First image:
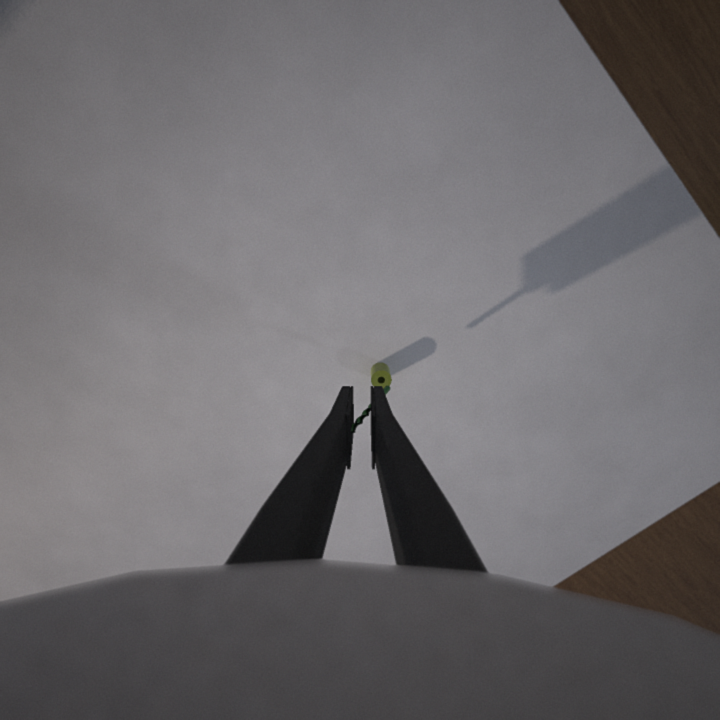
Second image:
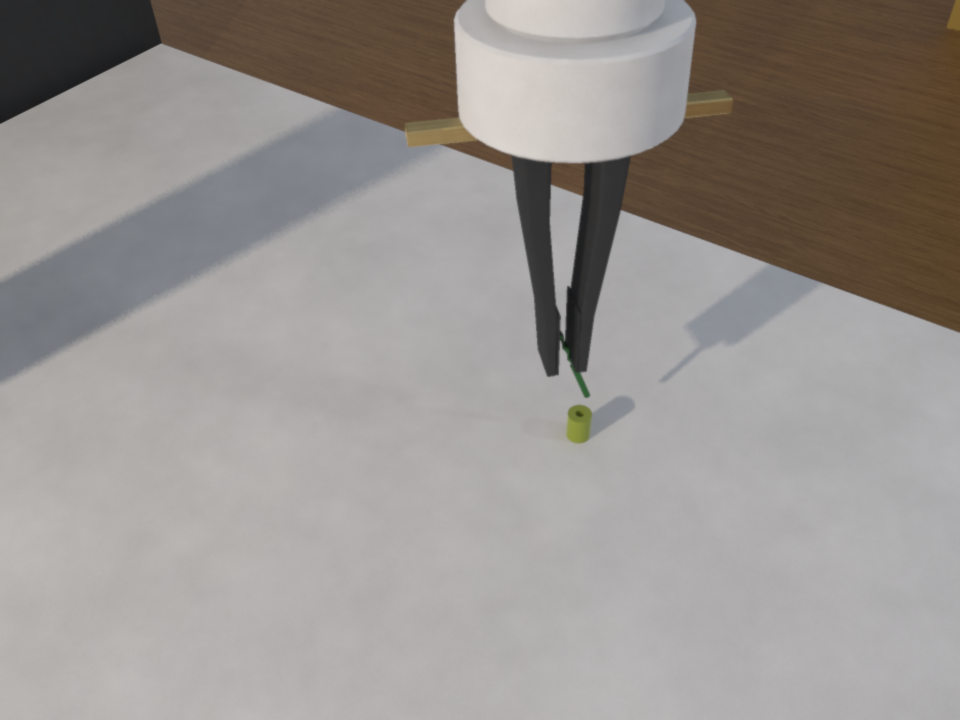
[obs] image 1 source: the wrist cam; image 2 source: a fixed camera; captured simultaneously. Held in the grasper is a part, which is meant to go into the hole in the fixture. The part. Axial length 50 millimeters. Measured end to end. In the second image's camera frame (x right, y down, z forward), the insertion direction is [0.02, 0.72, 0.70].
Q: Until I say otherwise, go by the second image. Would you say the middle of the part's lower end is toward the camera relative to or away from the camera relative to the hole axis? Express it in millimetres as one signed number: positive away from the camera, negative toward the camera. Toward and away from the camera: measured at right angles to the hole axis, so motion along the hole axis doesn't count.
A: 1
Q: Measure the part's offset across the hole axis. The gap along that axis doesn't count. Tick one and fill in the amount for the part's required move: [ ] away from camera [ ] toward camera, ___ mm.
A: Toward camera, 1 mm
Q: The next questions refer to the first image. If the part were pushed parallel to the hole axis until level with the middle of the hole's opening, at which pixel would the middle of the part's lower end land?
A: [386, 380]
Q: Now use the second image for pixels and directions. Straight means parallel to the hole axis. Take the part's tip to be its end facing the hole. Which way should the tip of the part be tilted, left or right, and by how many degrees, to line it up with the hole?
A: Left, 19 degrees
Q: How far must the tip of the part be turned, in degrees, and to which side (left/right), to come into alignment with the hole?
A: 19 degrees, left
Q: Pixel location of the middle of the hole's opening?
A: [579, 413]
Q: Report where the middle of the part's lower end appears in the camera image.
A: [587, 395]
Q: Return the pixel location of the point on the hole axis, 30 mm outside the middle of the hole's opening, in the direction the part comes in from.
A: [583, 368]
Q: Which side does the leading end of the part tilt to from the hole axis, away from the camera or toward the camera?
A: away
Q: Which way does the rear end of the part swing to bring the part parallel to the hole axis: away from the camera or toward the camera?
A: away
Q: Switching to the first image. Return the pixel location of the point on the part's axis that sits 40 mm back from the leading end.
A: [360, 420]
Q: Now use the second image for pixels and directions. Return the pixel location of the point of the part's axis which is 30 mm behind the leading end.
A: [568, 353]
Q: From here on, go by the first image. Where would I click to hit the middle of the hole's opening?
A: [381, 380]
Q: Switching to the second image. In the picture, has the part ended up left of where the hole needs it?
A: No
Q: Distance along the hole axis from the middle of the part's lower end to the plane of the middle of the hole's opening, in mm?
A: 12 mm
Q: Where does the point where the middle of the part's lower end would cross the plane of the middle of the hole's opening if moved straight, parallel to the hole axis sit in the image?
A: [585, 412]
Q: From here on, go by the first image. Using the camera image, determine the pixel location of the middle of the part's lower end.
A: [387, 387]
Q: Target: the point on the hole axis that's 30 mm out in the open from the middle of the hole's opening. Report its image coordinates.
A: [384, 403]
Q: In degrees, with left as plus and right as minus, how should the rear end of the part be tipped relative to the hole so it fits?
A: -20°
